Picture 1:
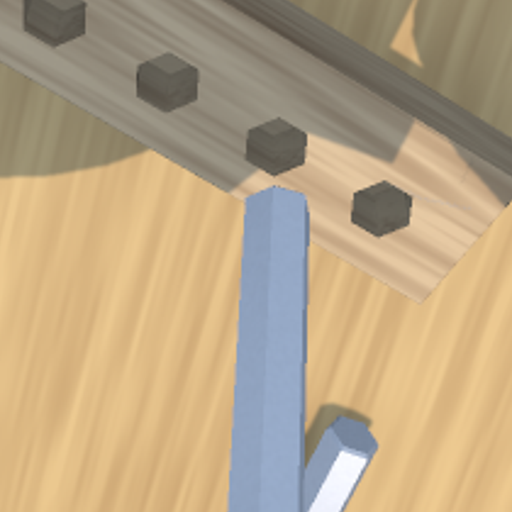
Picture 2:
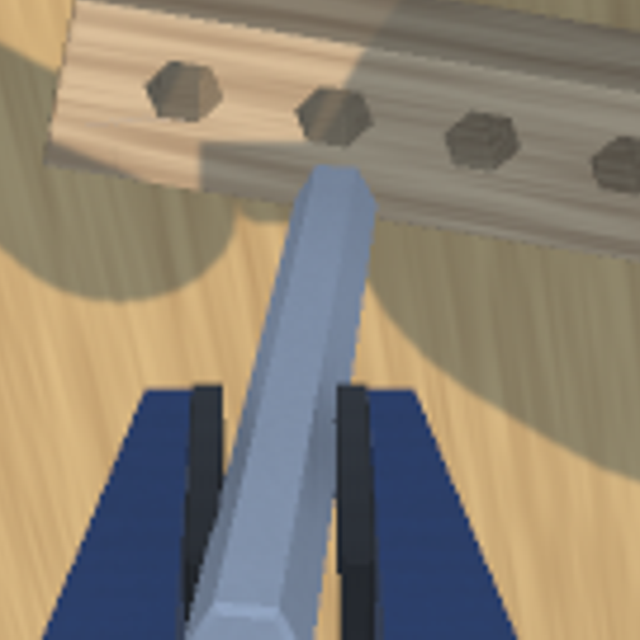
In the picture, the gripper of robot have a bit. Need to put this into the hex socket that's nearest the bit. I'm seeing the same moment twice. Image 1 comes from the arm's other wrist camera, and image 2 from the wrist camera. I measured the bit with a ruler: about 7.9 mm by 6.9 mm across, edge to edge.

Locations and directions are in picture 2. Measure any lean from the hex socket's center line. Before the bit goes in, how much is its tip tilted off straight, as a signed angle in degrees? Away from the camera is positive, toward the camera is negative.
+21°
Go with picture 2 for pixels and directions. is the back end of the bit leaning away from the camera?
no
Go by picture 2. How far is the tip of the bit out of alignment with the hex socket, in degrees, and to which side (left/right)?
5 degrees, right
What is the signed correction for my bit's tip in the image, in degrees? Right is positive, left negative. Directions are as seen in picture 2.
-5°
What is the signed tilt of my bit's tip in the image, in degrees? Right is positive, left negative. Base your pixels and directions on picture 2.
5°
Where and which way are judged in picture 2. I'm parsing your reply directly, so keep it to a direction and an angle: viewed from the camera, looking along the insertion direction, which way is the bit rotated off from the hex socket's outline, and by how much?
counterclockwise 12°
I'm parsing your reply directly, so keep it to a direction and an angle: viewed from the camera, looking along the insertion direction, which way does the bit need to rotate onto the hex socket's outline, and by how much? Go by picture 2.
clockwise 12°
